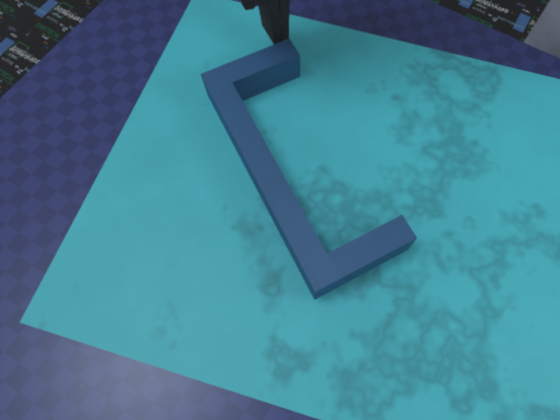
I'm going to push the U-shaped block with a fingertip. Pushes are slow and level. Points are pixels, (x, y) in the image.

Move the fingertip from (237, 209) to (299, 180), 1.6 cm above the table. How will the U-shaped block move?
It slides, and turns counterclockwise by about 10° (seen from above).
